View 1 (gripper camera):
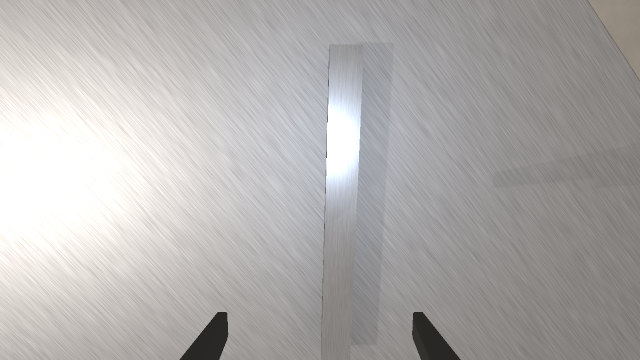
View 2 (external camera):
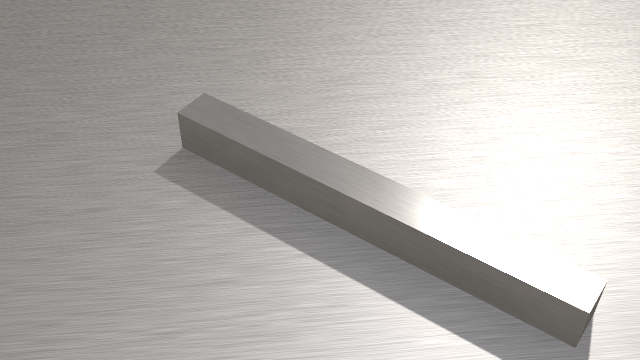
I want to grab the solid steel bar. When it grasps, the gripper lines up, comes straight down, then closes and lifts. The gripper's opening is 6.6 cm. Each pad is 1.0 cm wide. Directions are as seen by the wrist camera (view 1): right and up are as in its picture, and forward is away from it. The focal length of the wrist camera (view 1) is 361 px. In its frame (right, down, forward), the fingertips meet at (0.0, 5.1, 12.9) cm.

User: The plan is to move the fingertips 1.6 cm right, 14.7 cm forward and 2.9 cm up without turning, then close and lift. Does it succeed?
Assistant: Yes.

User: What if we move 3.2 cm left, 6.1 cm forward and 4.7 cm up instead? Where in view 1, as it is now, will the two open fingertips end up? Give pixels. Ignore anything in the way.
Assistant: (196, 188) and (322, 188)

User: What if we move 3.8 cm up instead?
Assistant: (227, 216) and (412, 216)
